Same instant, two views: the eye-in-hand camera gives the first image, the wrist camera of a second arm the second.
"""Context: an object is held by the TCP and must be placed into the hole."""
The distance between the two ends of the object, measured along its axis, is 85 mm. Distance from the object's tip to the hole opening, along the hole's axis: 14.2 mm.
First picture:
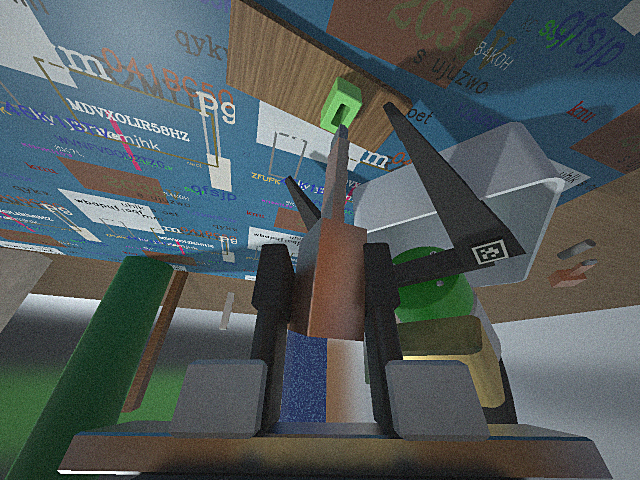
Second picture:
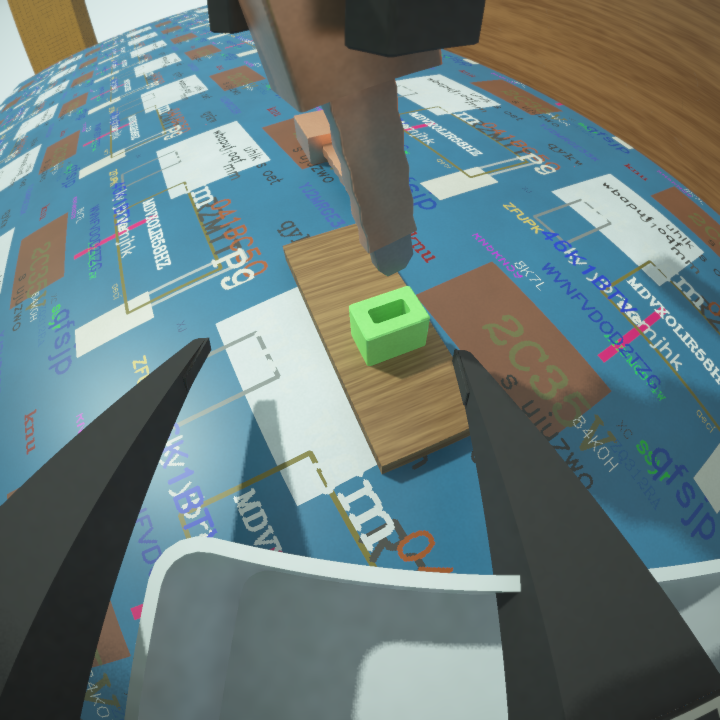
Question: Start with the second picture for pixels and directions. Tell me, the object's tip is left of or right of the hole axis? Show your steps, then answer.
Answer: Tip at (394, 269), hole at (389, 311)
Gap along the axis ≈ 14.2 mm
Pushed straight in, it lands at (393, 305)
Its miss has a component of 4.0 px right
Scale that way ≈ 3.61 px/mm
Offset = 4.0 / 3.61 = 1.1 mm
=> right

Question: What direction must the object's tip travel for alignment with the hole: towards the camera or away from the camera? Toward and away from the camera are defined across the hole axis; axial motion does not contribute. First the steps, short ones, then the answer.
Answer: The second picture: tip at (394, 269), hole at (389, 311)
The first picture: tip at (340, 129), hole at (340, 116)
Let g be the gap along the axis, d the offset away from the second picture's camera, and s the offset to the right in the second picture
s ≈ 1.1 mm
In the second picture it looks 10.6 mm out along the axis: 0.63 g + 0.77 d - 0.01 s = 10.6
In the first picture it looks 5.0 mm out along the axis: 0.5 g - 0.73 d - 0.47 s = 5.0
Solving: g = 14.2 mm, d = 2.2 mm
=> towards

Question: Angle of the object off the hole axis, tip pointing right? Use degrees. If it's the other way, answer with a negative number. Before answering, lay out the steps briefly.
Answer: Tip at (394, 269)
50 mm back along its center line: (356, 84)
If it were straight, that would be at (399, 74)
The difference has a component of 42.4 px left
At about 5.85 px/mm, that's 42.4 / 5.85 = 7.2 mm
Its tail end leans asin(7.2 / 50) = 8° that way, so its tip points right
=> +8

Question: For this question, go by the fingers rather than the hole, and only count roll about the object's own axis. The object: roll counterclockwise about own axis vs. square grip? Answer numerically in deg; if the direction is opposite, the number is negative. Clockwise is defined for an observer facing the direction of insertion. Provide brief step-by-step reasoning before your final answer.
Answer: Across its tip, its midline runs from (385, 274) to (403, 264)
Square in the fingers, that would run from (388, 276) to (401, 262)
So it's rolled about 22° clockwise
=> -22

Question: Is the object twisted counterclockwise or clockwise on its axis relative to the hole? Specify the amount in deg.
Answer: 4° counterclockwise

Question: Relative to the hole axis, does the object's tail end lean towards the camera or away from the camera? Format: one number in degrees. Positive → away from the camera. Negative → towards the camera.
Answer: -4

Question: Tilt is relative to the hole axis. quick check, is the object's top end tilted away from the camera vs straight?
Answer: no
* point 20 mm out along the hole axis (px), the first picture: (340, 142)
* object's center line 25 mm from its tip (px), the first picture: (335, 174)
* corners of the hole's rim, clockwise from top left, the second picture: (366, 310), (402, 298), (411, 311), (374, 324)
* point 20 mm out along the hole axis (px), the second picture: (390, 258)
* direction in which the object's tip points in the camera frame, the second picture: [0.19, 0.47, 0.86]
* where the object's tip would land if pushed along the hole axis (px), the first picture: (339, 111)

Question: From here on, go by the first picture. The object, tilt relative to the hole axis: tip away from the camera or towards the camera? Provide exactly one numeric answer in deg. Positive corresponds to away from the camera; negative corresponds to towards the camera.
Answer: -8

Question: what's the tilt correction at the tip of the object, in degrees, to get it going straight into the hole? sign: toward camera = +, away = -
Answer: -8°

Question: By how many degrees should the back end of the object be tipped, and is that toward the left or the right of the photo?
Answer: 5°, toward the right.
